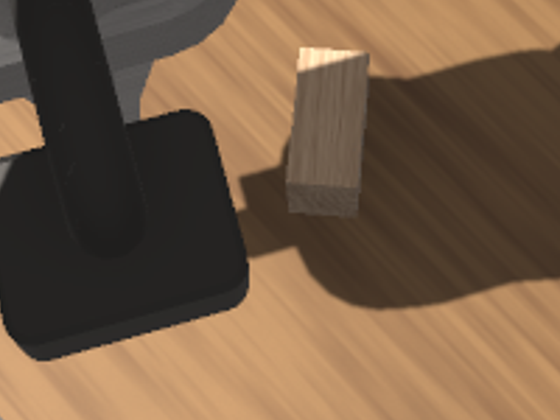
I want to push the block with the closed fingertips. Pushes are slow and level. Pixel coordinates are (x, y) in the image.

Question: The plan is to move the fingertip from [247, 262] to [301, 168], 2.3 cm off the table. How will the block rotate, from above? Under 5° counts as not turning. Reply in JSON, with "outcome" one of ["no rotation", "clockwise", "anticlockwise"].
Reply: {"outcome": "no rotation"}
